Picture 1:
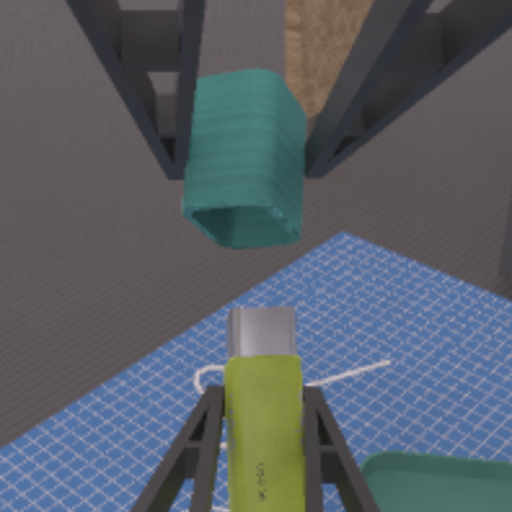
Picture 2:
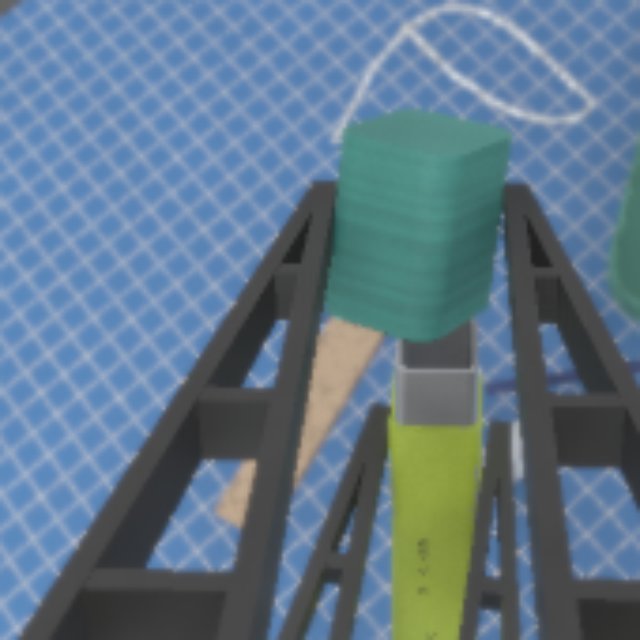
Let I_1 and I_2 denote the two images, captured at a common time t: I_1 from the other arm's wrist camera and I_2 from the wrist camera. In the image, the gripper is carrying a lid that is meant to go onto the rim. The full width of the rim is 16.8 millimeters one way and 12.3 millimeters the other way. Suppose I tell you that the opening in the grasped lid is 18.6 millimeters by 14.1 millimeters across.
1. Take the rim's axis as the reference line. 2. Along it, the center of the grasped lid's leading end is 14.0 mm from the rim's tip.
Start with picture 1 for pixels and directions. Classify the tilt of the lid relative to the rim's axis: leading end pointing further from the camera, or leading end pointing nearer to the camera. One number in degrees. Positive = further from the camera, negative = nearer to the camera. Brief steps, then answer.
Leading end at [242, 227]
20 mm back along its center line: [249, 127]
If it were straight, that would be at [238, 120]
The difference has a component of 5.5 px further from the camera
At about 1.81 px/mm, that's 5.5 / 1.81 = 3.0 mm
Its rear end leans asin(3.0 / 20) = 9° that way, so its leading end points nearer to the camera
Final answer: -9
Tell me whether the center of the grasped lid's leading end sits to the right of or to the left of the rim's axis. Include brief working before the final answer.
Leading end at [242, 227], rim at [259, 312]
Gap along the axis ≈ 14.0 mm
Pushed straight on, it lands at [245, 302]
Its miss has a component of 13.2 px to the left
Scale that way ≈ 5.3 px/mm
Offset = 13.2 / 5.3 = 2.5 mm
Final answer: Left
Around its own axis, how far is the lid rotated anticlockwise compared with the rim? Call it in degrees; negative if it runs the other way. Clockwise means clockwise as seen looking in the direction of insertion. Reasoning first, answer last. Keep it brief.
Across its leading end, its midline runs from [199, 231] to [287, 222]
Matched to the rim, that would run from [195, 222] to [290, 231]
So it's rolled about 28° clockwise
Final answer: -28
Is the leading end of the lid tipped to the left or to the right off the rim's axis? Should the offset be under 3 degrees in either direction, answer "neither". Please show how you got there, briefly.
Leading end at [242, 227]
20 mm back along its center line: [249, 127]
If it were straight, that would be at [238, 120]
The difference has a component of 9.9 px to the right
At about 5.4 px/mm, that's 9.9 / 5.4 = 1.8 mm
Its rear end leans asin(1.8 / 20) = 5° that way, so its leading end points to the left
Final answer: Left
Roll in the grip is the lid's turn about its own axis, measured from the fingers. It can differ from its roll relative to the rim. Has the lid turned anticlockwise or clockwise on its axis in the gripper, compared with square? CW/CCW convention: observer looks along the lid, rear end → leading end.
Clockwise
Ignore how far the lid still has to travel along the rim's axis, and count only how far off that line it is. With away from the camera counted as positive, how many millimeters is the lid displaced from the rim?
-14.6 mm
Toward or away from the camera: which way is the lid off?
Toward the camera
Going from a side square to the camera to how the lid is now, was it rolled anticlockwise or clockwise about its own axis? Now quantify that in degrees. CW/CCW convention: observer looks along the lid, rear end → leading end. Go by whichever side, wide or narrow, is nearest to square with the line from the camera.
24 degrees clockwise
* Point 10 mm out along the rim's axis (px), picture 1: [257, 262]
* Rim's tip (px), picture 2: [437, 342]
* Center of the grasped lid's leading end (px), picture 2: [408, 307]
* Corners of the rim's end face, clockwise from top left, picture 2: [398, 314], [476, 315], [479, 373], [394, 371]
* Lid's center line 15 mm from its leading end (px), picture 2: [420, 203]
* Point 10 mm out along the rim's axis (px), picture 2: [437, 284]
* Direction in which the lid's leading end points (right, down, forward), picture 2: [-0.11, 0.96, 0.25]
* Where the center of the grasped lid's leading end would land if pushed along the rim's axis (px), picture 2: [408, 394]
